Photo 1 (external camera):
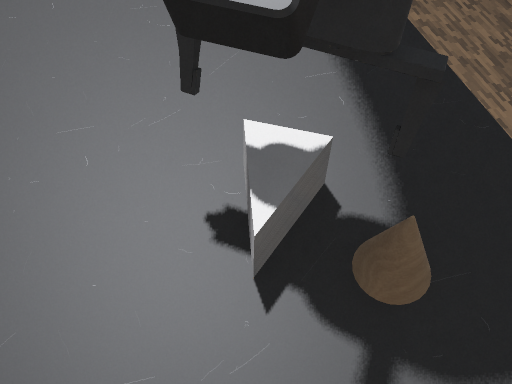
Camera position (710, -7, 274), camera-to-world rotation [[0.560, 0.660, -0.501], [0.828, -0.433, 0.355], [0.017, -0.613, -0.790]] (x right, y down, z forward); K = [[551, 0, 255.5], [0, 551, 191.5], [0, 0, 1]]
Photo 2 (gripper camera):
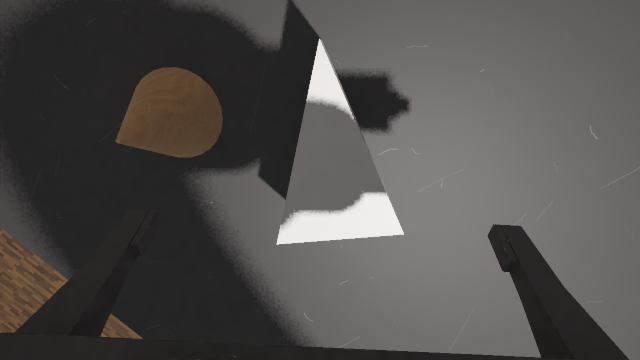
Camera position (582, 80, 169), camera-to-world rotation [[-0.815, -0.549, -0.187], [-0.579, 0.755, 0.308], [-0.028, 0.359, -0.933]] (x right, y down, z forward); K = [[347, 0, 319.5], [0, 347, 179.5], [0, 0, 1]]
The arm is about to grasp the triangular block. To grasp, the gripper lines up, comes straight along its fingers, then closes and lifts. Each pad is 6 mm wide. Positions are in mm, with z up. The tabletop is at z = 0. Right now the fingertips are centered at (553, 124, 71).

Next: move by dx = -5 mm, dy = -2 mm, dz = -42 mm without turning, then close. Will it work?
Yes.

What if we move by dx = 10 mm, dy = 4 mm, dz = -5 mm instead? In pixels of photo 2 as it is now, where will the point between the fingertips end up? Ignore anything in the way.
(293, 208)

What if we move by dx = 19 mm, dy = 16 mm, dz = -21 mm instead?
(260, 200)

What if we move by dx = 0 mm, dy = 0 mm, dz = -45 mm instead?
(325, 173)

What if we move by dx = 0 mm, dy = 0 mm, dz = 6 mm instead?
(323, 231)

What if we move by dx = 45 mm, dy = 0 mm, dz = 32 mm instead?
(144, 182)

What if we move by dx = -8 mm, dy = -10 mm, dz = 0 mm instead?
(363, 213)

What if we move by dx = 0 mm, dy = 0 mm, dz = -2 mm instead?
(323, 219)

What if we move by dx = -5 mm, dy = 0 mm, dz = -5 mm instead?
(335, 222)
